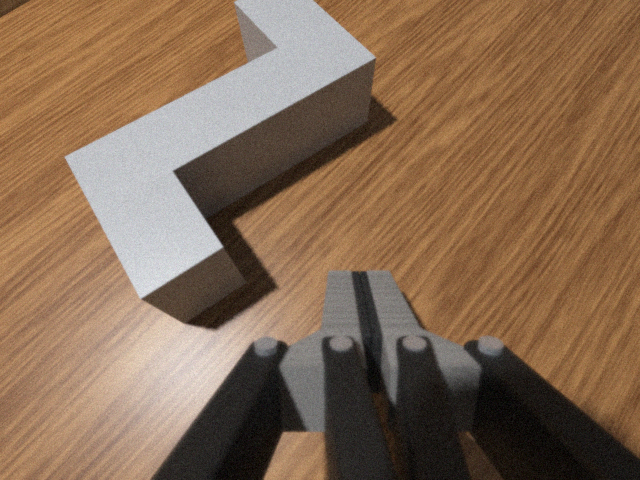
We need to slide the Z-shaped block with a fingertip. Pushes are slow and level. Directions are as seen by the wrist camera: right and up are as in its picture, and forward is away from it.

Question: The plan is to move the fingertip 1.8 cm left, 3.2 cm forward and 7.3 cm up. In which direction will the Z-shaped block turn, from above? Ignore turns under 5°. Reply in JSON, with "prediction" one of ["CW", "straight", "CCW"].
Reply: {"prediction": "CCW"}

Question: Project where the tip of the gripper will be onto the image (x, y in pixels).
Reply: (306, 101)

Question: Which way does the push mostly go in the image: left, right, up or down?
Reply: up

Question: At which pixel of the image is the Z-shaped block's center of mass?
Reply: (239, 136)

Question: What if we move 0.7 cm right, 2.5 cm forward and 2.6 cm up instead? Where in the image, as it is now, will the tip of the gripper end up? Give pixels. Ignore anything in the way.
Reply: (370, 218)

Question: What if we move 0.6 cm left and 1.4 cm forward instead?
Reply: (337, 288)

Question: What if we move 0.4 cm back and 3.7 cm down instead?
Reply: (360, 416)
